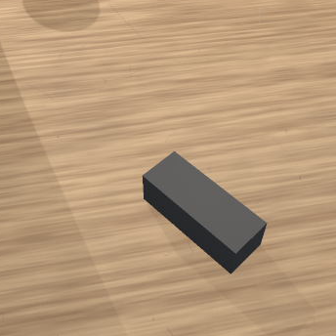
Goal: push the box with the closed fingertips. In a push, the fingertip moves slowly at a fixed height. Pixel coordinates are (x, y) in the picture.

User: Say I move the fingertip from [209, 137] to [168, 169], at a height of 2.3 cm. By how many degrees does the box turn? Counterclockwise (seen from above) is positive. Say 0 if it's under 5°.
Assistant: 18
